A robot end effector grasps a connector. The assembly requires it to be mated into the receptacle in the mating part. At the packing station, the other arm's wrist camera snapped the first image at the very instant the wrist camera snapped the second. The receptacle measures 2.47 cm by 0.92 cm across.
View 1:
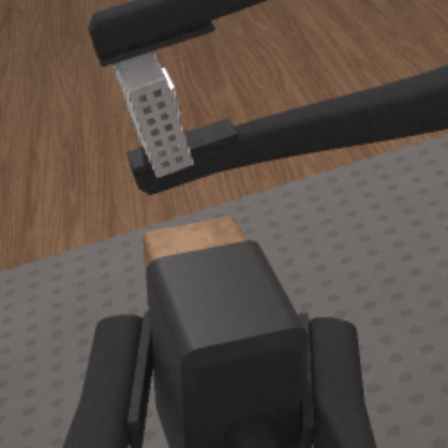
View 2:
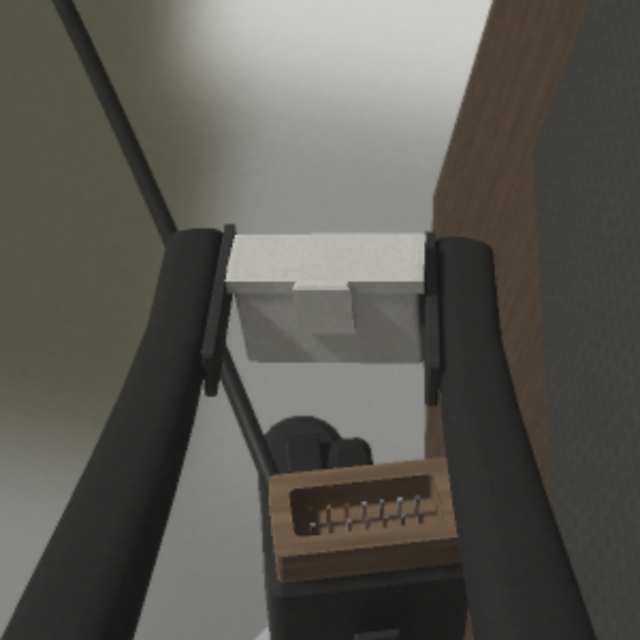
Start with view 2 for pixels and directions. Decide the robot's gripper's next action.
Tilt the connector's back end 6° right, pivoting on its leading end. Twist it 14° counterclockwise, as seen from its back end. Move the connector 4.9 mm right and 7.2 mm away from the camera. Then push it straight in.
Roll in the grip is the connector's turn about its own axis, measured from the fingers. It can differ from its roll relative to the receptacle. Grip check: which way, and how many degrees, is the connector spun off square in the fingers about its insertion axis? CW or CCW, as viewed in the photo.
CW 3°
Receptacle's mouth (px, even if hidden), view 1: [192, 297]
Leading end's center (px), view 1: [161, 130]
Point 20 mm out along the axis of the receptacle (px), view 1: [164, 231]
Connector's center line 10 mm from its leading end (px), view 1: [149, 103]
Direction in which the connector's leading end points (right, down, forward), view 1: [0.31, 0.62, -0.72]
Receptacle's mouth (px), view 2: [366, 505]
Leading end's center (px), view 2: [337, 341]
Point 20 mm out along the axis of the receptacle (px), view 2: [368, 425]
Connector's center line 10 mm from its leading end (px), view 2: [329, 288]
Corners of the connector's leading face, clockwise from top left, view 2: [256, 318], [426, 318], [424, 365], [246, 363]
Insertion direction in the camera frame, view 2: [0.01, 0.81, 0.58]
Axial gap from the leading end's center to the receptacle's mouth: 46.1 mm
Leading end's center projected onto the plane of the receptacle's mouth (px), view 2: [335, 542]
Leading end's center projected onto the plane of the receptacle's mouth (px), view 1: [227, 263]
